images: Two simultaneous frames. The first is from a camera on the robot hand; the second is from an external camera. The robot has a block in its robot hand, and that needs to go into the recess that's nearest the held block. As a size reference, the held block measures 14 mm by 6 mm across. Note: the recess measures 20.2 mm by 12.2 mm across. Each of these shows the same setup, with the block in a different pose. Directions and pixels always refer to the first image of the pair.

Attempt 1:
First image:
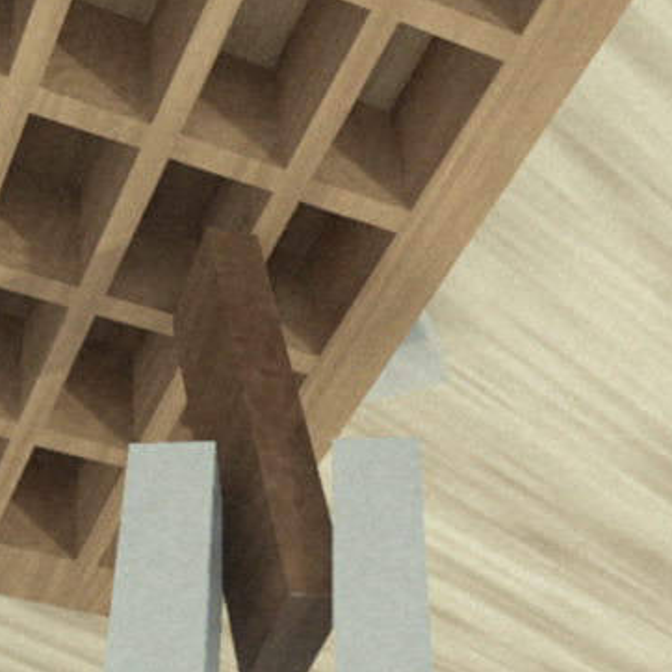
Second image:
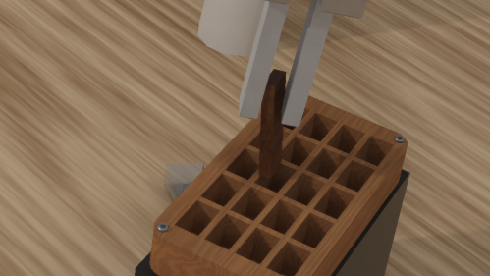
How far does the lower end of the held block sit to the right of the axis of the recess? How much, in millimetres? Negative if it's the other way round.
2.8
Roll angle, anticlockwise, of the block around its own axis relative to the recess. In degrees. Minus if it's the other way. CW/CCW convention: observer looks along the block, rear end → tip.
5.6
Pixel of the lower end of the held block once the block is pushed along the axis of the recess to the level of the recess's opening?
[213, 274]
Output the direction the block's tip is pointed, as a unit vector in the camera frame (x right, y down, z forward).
[-0.16, -0.75, 0.64]
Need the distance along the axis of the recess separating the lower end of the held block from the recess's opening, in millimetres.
0.6

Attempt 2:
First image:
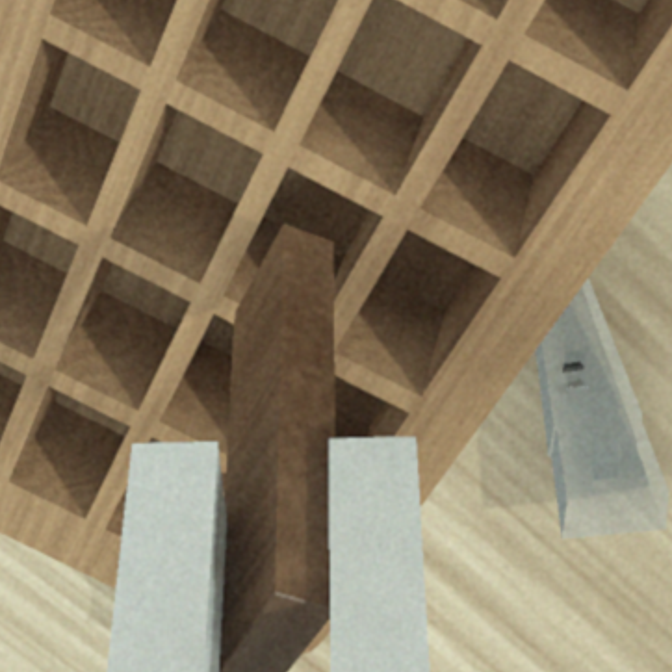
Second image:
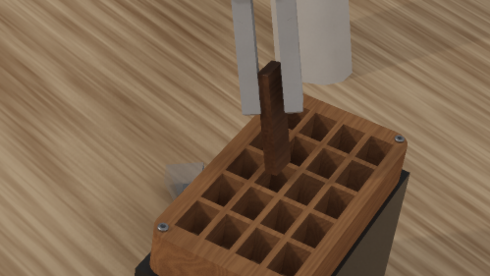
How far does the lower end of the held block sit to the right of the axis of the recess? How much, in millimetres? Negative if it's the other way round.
-1.0
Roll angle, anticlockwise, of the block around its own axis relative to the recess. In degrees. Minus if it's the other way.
-1.2
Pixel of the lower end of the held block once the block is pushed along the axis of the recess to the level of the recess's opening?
[296, 244]
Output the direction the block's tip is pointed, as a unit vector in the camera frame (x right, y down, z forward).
[0.02, -0.76, 0.65]
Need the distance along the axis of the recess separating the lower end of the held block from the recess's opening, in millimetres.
7.0
